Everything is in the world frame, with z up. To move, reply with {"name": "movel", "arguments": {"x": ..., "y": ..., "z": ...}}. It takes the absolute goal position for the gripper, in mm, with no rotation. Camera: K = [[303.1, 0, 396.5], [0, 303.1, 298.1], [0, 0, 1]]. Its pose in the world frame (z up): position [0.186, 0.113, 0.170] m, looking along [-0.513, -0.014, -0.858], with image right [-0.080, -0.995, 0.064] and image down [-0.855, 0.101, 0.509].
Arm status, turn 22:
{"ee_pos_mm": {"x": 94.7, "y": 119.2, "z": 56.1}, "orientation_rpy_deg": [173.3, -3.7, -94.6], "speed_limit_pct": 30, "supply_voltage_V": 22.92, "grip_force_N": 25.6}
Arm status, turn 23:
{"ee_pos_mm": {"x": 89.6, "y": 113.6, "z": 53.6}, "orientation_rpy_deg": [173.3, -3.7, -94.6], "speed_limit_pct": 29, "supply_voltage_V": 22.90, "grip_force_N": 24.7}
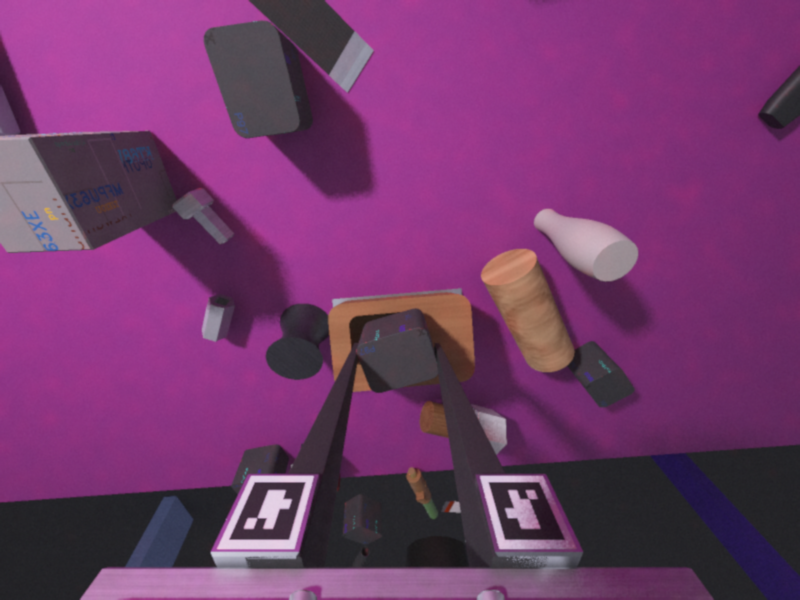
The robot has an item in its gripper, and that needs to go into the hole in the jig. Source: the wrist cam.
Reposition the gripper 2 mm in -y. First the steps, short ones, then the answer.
Now at {"x": 89.6, "y": 113.6, "z": 53.6}
Move by {"x": 0.0, "y": -2.0, "z": 0.0}
x: 89.6 + 0.0 = 89.6
y: 113.6 - 2.0 = 111.6
z: 53.6 + 0.0 = 53.6
=> {"name": "movel", "arguments": {"x": 89.6, "y": 111.6, "z": 53.6}}

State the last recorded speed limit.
29%

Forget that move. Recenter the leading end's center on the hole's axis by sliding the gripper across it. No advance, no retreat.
{"name": "movel", "arguments": {"x": 88.9, "y": 122.8, "z": 54.0}}
